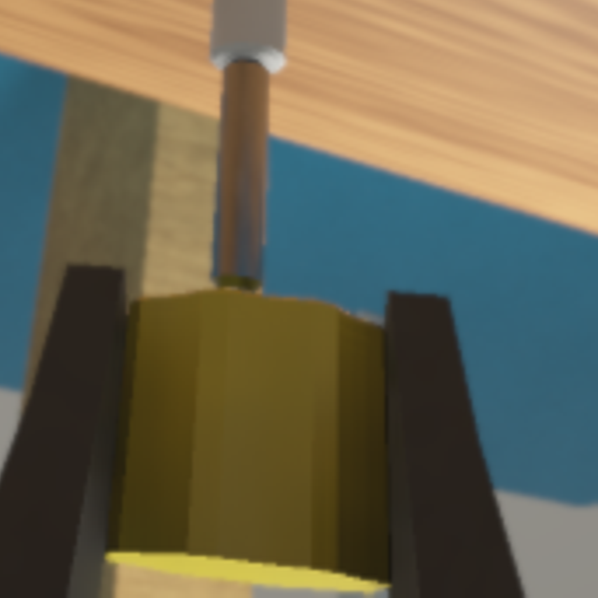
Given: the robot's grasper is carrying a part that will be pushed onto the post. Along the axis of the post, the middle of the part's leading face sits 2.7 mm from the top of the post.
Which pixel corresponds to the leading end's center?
(253, 323)

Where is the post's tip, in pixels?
(236, 292)

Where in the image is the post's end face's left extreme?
(218, 290)

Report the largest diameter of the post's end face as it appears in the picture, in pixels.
35

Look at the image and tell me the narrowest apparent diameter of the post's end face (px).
9

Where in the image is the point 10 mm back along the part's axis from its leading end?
(248, 443)

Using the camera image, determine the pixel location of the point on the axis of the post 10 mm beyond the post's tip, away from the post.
(231, 407)

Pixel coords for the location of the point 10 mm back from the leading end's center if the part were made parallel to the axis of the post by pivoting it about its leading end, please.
(248, 442)

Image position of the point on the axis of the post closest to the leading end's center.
(234, 322)

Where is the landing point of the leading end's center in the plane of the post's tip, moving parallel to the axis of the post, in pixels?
(254, 294)

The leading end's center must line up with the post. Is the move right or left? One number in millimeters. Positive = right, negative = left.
-1.7

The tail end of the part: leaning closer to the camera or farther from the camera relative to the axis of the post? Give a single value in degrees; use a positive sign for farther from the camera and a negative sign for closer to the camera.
+0.3
